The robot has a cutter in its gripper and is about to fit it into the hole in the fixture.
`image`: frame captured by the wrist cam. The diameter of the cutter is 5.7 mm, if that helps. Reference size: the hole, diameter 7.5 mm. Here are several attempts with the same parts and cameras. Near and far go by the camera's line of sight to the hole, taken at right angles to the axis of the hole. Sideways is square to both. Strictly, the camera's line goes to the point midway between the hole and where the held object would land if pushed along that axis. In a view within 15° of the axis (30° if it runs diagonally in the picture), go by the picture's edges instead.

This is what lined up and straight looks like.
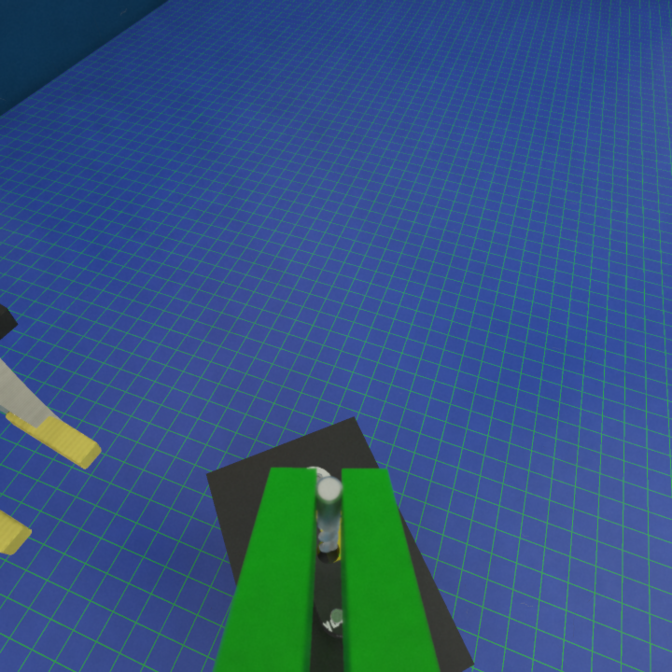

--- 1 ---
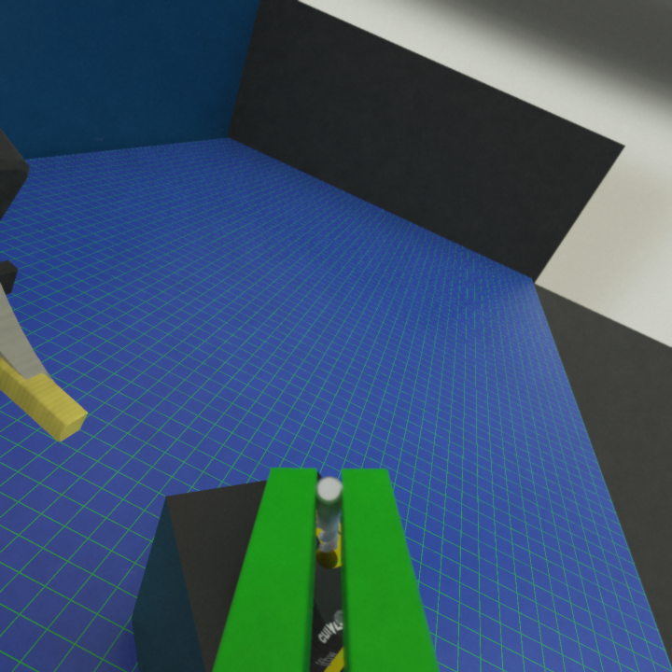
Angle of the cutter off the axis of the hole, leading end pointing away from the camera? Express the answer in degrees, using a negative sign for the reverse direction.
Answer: 30

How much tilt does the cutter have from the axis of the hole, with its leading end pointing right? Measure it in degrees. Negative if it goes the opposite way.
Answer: 6

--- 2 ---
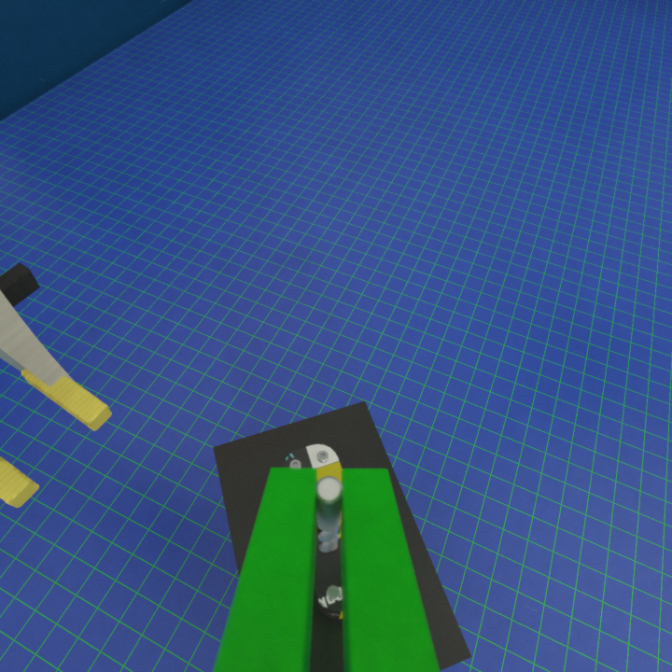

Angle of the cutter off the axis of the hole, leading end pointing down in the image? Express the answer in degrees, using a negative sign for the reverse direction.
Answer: 0

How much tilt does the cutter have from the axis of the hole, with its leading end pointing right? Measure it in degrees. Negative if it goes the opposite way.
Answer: 0

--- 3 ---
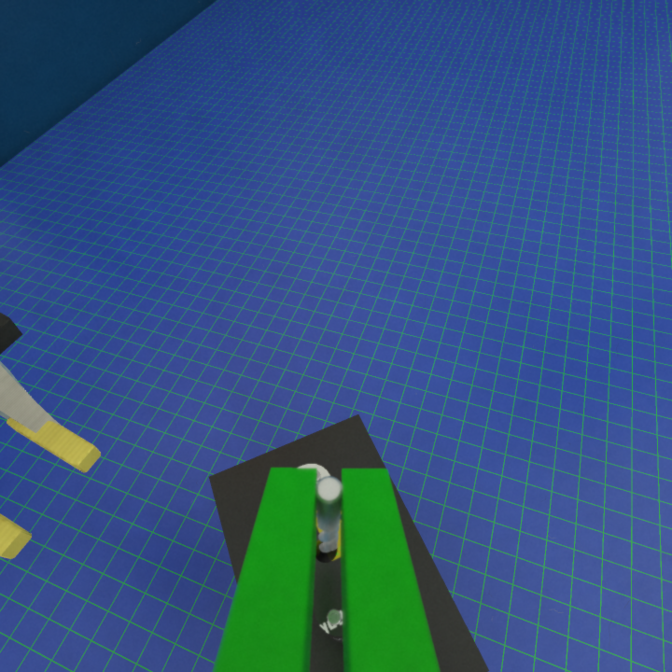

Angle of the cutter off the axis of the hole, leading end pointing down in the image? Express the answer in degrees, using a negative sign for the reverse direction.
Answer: -2

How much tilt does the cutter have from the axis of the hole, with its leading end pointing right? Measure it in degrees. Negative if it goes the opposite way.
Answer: -5

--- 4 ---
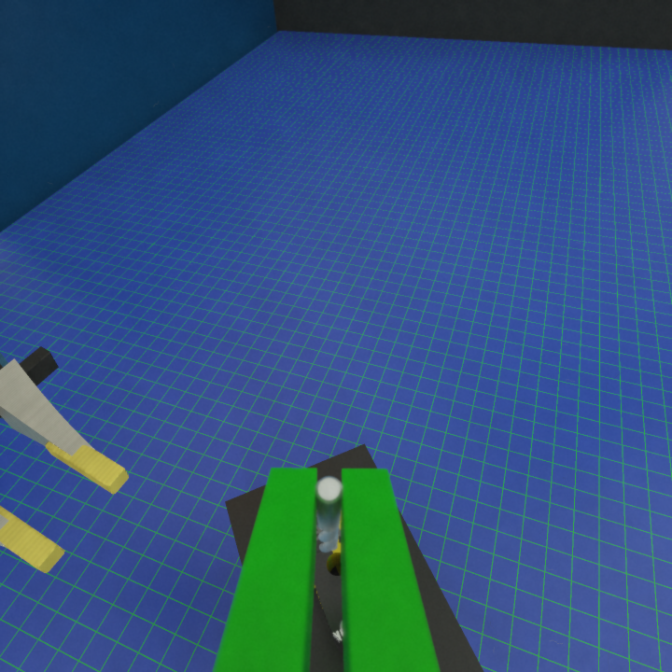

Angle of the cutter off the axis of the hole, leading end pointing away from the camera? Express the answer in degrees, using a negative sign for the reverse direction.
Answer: 8

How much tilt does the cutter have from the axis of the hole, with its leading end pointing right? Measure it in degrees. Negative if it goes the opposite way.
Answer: -3

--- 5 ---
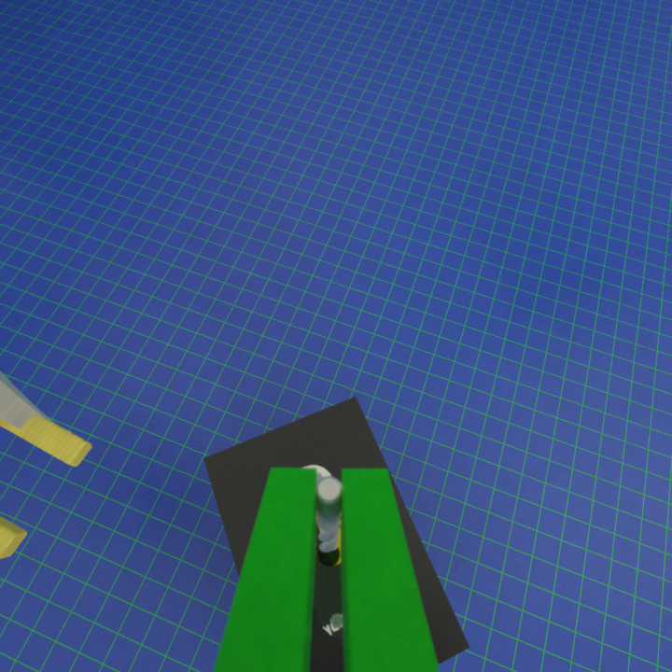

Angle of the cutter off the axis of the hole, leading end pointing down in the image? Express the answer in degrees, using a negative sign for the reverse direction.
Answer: 10

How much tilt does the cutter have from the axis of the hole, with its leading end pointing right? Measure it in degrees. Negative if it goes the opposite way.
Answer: 0

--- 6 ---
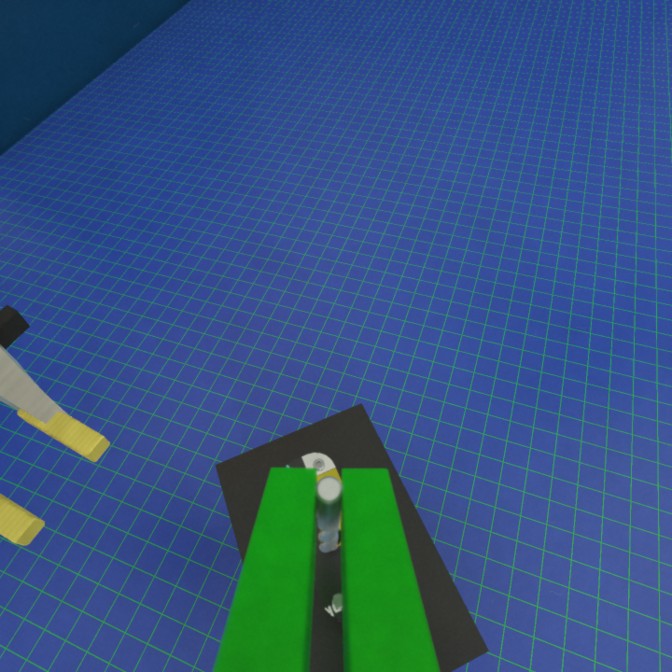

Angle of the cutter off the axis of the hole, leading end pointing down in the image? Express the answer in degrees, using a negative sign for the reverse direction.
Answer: 0

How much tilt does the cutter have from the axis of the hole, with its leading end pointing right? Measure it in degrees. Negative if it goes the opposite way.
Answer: -5
